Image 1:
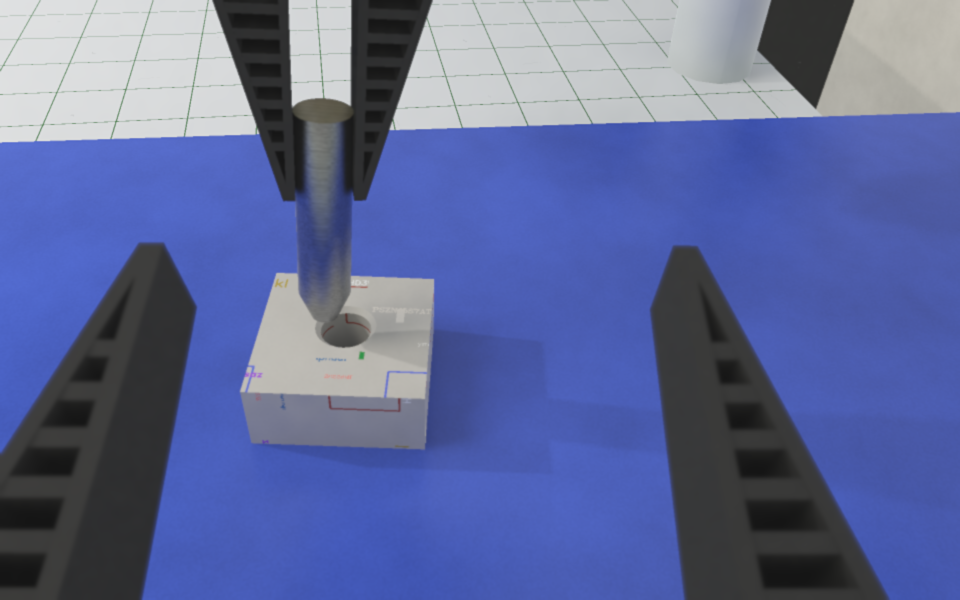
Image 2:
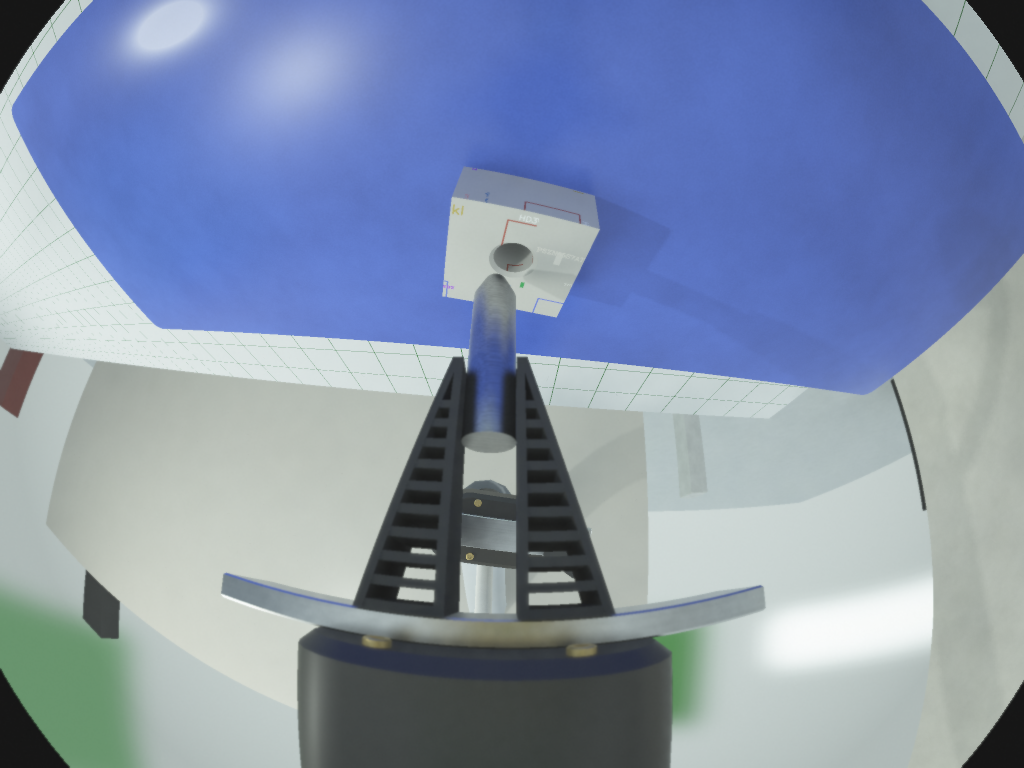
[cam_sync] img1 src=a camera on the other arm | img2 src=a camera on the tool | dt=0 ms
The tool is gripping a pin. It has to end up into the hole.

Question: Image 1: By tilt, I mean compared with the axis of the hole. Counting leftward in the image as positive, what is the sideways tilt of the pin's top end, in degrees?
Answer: -4°
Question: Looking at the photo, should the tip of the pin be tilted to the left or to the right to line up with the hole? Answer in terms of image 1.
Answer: To the right.
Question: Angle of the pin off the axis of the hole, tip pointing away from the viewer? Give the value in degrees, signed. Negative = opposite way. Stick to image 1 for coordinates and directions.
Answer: -4
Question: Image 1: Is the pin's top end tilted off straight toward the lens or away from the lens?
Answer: Away from the lens, 4 degrees.
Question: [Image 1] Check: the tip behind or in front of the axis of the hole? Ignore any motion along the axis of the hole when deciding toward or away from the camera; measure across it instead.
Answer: In front
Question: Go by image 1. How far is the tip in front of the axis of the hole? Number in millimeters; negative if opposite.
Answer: 2.8
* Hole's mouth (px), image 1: (345, 326)
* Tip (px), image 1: (324, 314)
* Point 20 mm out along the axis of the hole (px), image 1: (341, 270)
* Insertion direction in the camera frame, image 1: [-0.04, 0.75, 0.66]
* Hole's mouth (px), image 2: (513, 260)
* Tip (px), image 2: (495, 281)
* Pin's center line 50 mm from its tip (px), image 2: (489, 412)
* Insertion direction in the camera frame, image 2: [0.07, -0.87, 0.48]
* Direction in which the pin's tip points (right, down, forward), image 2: [0.00, -0.84, 0.54]
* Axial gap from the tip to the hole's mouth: 7.8 mm
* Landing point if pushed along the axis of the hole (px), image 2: (498, 265)
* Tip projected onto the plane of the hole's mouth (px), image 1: (327, 335)
